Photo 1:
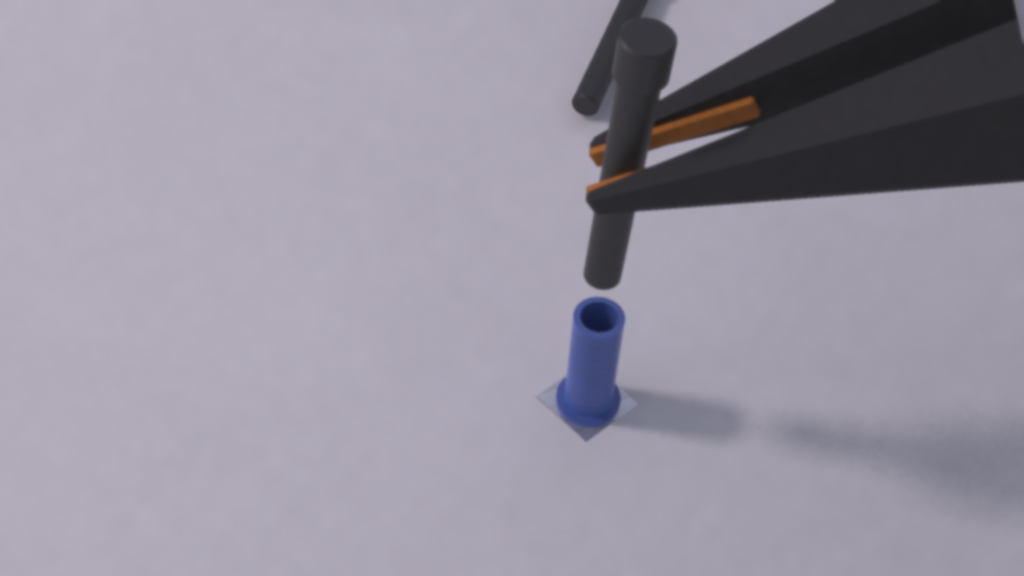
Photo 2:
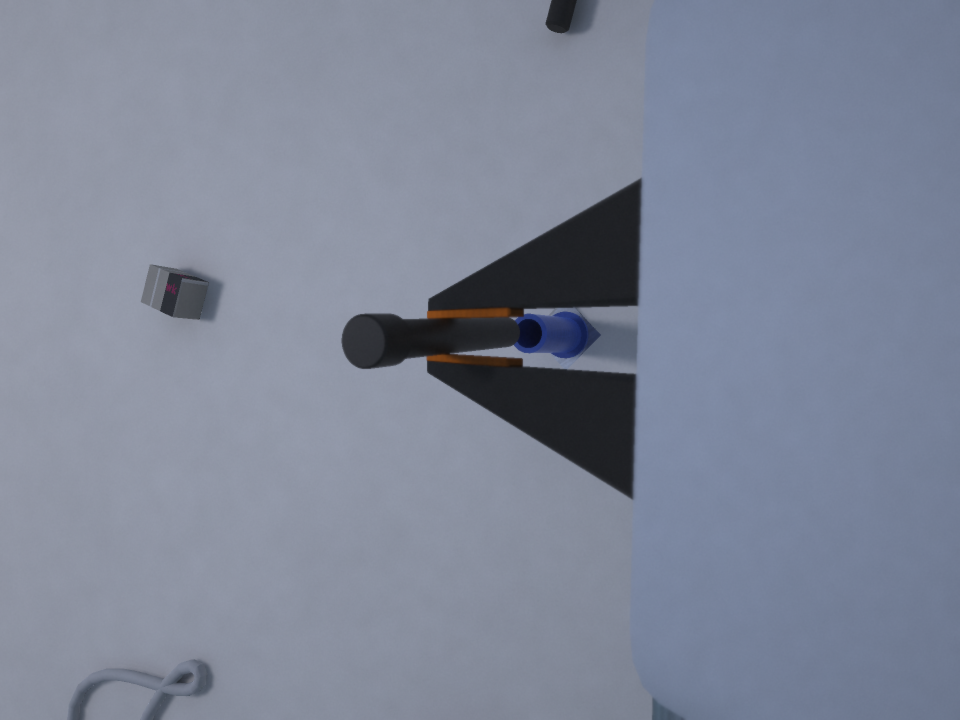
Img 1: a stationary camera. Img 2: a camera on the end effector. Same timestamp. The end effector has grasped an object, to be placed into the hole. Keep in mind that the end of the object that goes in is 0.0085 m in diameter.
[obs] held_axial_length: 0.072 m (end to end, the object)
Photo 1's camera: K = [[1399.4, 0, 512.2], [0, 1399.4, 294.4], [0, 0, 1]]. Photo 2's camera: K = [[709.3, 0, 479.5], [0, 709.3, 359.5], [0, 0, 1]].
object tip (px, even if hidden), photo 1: x=601, y=277
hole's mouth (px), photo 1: x=599, y=317
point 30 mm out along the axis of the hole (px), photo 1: x=610, y=230
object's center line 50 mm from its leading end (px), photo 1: x=631, y=121
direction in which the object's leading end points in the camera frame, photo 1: [-0.06, 0.59, 0.80]
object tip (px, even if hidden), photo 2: x=507, y=332
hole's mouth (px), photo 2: x=528, y=333
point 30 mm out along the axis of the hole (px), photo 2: x=484, y=331
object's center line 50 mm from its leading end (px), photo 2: x=420, y=337
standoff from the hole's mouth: 14.1 mm
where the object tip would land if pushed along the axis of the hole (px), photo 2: x=526, y=332
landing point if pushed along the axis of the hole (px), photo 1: x=596, y=316
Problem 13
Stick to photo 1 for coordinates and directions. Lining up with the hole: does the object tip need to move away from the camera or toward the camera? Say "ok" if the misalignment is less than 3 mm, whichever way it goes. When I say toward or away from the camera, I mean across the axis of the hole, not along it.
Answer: ok
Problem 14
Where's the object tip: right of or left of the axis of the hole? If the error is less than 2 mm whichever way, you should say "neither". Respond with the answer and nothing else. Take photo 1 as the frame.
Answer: neither
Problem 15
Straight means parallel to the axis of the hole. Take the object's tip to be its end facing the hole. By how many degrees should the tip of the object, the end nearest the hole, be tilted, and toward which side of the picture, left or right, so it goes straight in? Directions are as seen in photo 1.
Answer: 2° to the right
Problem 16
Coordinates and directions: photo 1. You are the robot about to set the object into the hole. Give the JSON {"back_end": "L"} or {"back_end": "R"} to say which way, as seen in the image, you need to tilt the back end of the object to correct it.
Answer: {"back_end": "L"}
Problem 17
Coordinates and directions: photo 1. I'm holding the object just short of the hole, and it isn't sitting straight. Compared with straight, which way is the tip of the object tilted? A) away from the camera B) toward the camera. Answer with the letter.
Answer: A
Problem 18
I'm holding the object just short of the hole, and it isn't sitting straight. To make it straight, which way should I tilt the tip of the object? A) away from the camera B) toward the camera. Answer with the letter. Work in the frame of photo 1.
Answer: B
